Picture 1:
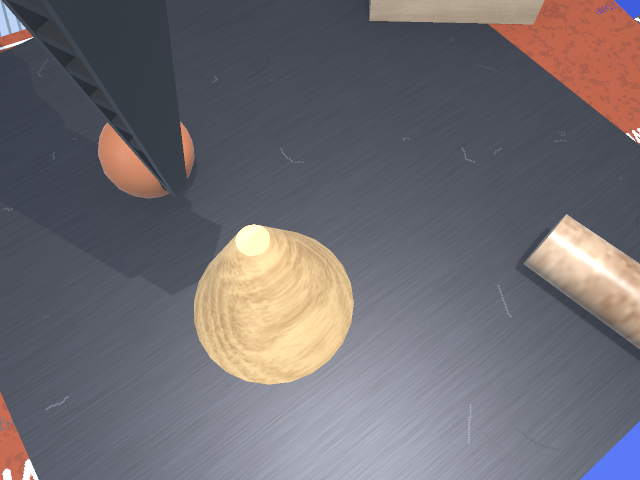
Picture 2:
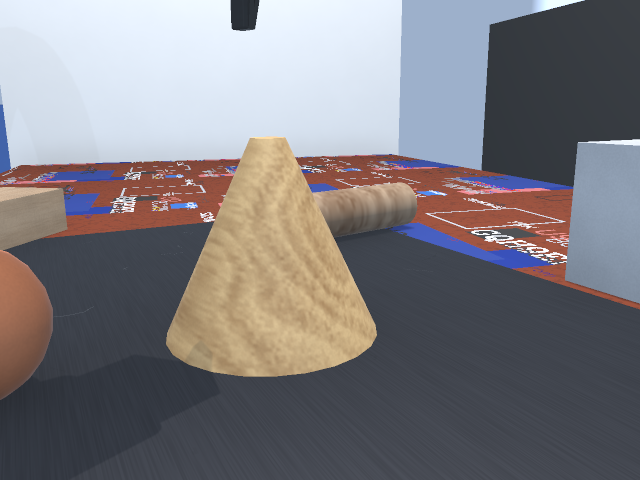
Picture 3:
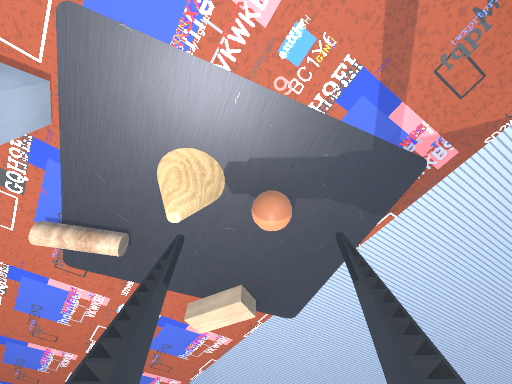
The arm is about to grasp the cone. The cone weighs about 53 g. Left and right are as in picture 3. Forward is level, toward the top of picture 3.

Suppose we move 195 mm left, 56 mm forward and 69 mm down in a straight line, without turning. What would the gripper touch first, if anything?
Nothing
